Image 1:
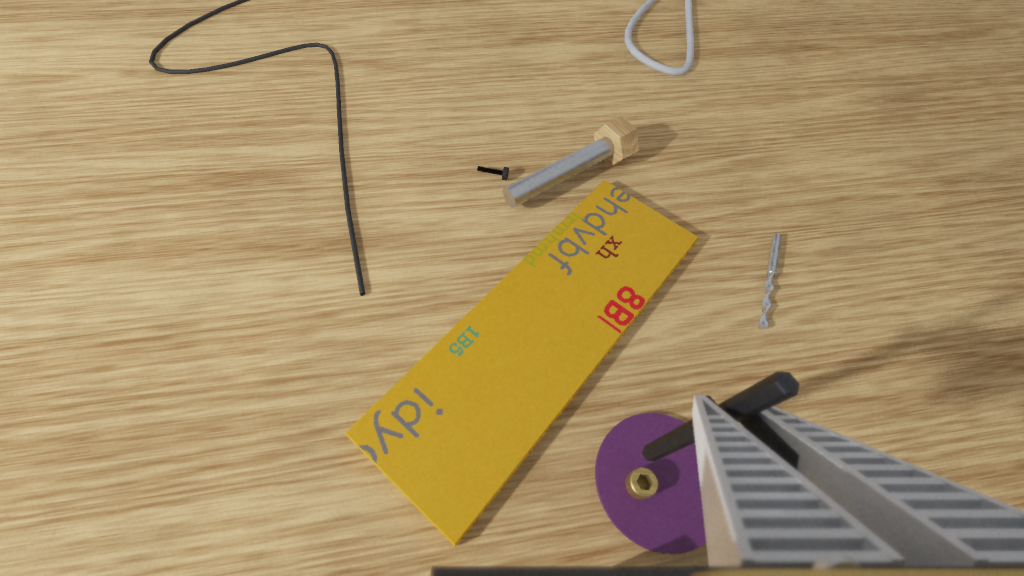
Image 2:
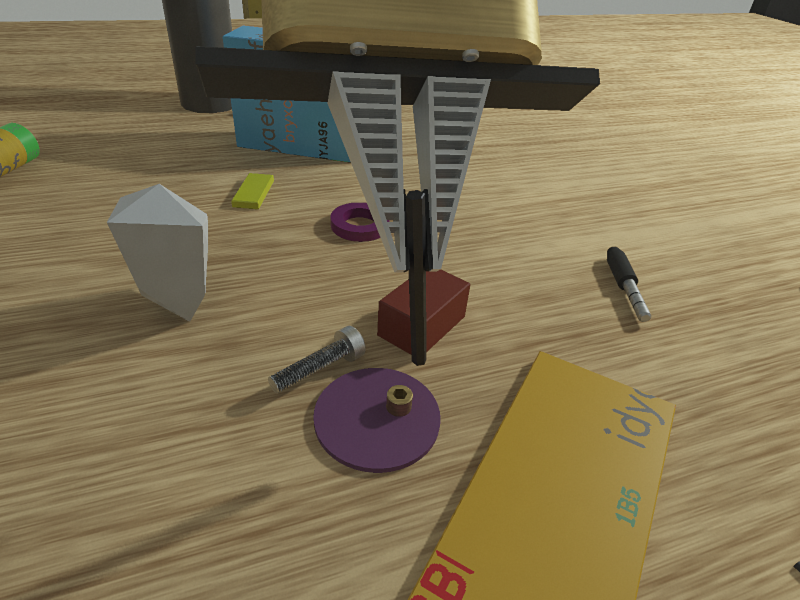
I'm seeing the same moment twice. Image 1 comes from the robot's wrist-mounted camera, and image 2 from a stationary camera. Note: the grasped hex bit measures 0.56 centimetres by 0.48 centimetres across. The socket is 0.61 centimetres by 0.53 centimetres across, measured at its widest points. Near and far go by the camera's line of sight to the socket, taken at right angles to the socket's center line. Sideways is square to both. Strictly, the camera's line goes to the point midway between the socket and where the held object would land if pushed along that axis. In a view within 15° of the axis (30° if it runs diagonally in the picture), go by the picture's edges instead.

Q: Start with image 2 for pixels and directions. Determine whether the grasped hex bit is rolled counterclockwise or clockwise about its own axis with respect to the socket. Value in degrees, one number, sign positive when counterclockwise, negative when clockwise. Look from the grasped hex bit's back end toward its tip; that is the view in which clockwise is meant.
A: +5

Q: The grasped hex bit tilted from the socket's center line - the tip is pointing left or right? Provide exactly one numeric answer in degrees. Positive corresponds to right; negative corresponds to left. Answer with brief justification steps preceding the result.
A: Tip at (419, 361)
50 mm back along its center line: (416, 249)
If it were straight, that would be at (432, 246)
The difference has a component of 15.5 px left
At about 3.26 px/mm, that's 15.5 / 3.26 = 4.8 mm
Its back end leans asin(4.8 / 50) = 6° that way, so its tip points right
Answer: +6

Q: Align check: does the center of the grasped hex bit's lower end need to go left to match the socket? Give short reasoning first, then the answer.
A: Tip at (419, 361), socket at (399, 393)
Gap along the axis ≈ 23.8 mm
Pushed straight in, it lands at (414, 404)
Its miss has a component of 15.3 px right
Scale that way ≈ 2.53 px/mm
Offset = 15.3 / 2.53 = 6.0 mm
Answer: Yes

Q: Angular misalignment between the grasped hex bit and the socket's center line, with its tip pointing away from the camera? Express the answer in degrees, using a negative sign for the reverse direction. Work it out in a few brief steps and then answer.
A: If it were straight, the grasped hex bit would be seen about 45° from end-on
It's seen about 42° from end-on
Its back end leans 45 - 42 = 3° toward the camera, so its tip points away from the camera
Answer: +3

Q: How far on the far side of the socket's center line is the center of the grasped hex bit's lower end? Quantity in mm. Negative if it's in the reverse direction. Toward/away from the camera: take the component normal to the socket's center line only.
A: -4.4

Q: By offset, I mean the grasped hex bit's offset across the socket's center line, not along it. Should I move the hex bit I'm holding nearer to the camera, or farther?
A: I should move it farther.
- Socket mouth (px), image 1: (644, 482)
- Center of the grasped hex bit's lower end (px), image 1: (649, 453)
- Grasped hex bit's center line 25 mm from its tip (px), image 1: (684, 435)
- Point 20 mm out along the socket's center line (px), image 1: (662, 474)
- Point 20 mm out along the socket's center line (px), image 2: (403, 358)
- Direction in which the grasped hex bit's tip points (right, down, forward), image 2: [0.04, 0.76, 0.65]
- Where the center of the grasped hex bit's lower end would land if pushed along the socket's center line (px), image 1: (630, 465)

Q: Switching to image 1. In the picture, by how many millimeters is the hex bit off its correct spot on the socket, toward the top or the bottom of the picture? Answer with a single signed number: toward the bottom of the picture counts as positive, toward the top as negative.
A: -7.3 mm

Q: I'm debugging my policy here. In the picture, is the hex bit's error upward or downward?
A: Upward

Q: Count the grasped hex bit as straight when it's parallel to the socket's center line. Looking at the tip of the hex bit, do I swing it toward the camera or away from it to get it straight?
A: Away

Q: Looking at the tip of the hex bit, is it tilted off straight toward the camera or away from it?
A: Toward
